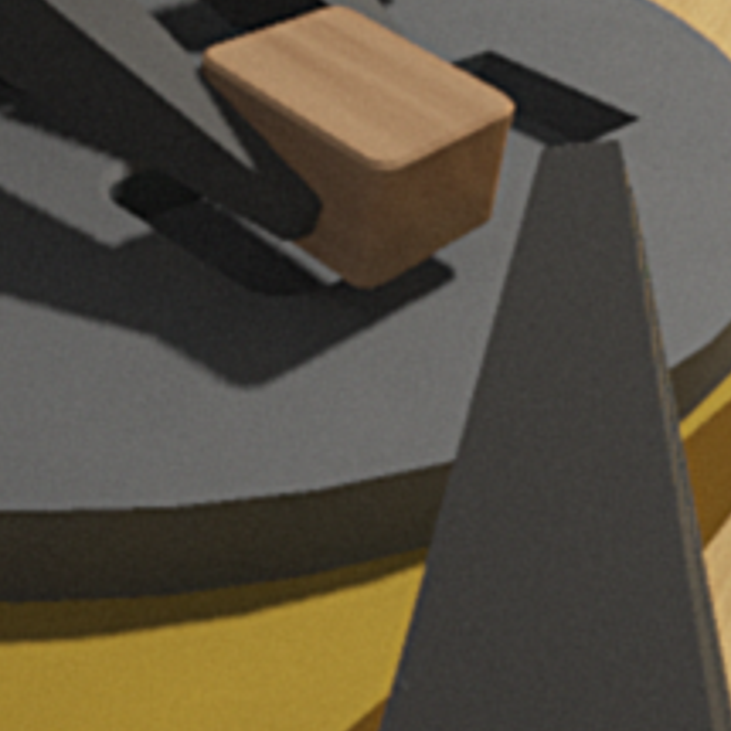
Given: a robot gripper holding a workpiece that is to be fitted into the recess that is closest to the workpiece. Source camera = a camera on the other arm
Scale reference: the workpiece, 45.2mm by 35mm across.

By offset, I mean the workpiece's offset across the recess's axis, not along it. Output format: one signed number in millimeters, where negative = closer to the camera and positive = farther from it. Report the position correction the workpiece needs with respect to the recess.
13.5

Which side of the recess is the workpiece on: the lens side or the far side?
the lens side

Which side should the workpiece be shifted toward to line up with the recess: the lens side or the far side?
the far side

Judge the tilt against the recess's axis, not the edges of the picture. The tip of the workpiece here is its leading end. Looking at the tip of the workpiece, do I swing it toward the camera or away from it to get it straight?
Toward

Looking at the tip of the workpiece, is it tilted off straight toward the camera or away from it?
Away

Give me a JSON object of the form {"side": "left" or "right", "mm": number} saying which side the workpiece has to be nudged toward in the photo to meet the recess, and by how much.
{"side": "left", "mm": 13.5}

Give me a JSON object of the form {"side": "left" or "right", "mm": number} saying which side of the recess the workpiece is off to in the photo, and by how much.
{"side": "right", "mm": 13.5}
